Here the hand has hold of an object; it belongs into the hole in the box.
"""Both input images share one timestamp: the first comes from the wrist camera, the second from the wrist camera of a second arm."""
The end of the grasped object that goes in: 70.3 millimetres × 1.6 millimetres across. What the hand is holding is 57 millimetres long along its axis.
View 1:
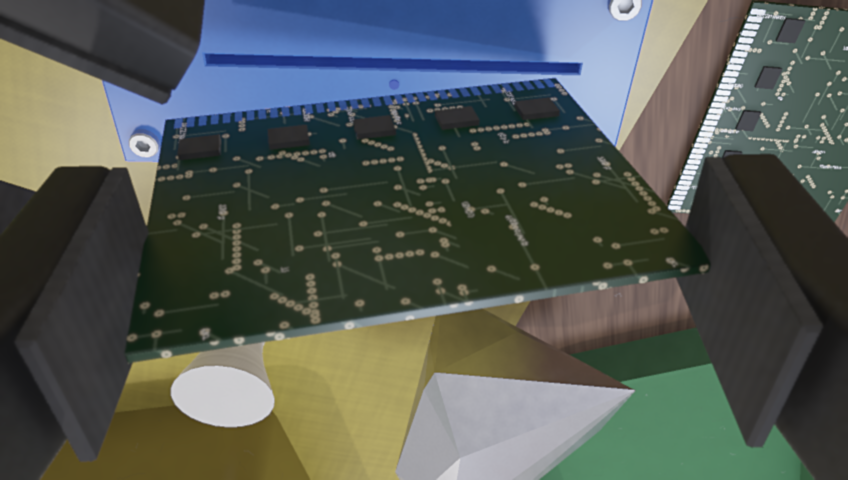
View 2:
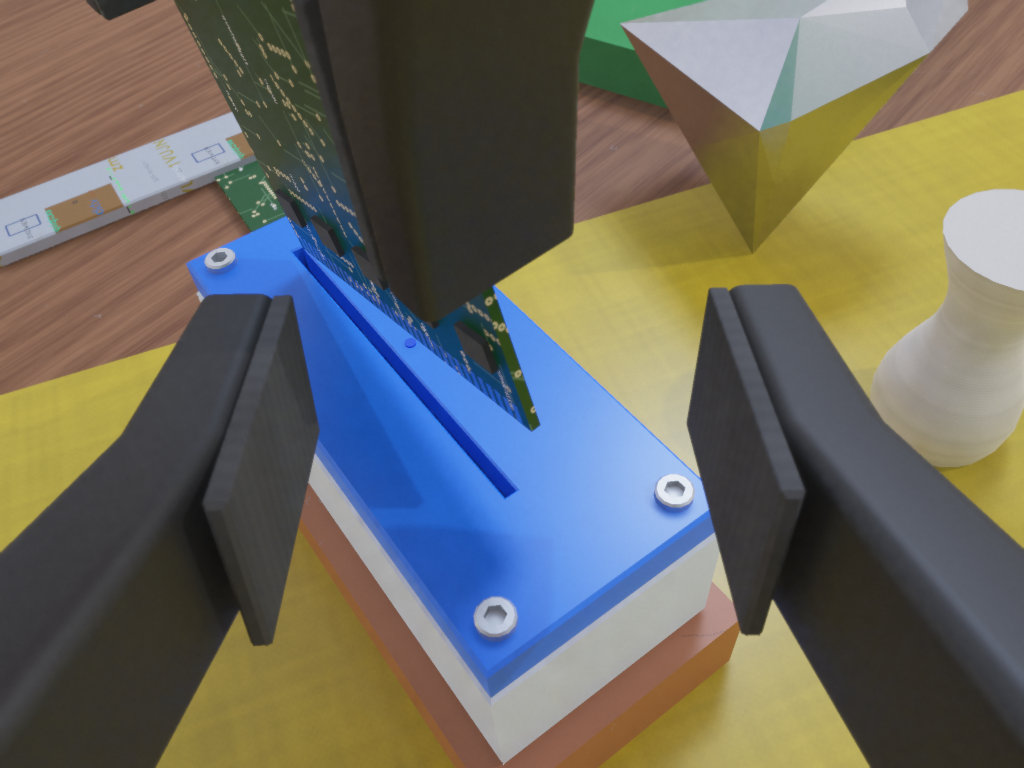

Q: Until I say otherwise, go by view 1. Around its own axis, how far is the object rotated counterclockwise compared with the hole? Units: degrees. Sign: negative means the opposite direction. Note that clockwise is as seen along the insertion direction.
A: +3
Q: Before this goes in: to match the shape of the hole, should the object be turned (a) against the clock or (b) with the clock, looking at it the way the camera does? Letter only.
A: b
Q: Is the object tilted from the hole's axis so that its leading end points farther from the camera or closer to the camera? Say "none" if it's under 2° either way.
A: farther
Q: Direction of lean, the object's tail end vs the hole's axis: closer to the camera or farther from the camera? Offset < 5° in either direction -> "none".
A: closer
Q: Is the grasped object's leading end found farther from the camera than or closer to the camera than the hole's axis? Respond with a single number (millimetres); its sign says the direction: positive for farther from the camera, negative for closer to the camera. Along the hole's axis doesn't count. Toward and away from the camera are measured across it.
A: +2
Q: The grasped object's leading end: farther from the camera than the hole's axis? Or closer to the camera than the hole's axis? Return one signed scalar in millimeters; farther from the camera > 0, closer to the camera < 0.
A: +2
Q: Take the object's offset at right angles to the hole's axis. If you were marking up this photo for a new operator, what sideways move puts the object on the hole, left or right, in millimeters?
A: Right, 4 mm
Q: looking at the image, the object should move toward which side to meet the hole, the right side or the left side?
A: the right side
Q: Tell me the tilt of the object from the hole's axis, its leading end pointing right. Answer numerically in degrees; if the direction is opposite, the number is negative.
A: -10
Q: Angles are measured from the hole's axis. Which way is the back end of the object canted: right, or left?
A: It's canted right.
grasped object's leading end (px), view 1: [368, 101]
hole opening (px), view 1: [394, 64]
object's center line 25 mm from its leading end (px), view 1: [392, 171]
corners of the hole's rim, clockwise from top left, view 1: [208, 54], [576, 63], [574, 74], [210, 64]
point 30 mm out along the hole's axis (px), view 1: [391, 156]
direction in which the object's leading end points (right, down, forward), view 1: [-0.20, -0.58, 0.79]
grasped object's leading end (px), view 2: [402, 322]
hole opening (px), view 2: [389, 355]
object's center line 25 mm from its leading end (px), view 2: [342, 192]
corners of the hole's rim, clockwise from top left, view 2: [293, 253], [303, 248], [513, 485], [501, 493]
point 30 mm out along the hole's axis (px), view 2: [355, 218]
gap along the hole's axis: 11 mm
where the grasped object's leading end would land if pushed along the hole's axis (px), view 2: [411, 365]
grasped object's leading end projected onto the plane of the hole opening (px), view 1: [370, 72]
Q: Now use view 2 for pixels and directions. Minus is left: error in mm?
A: 3 mm
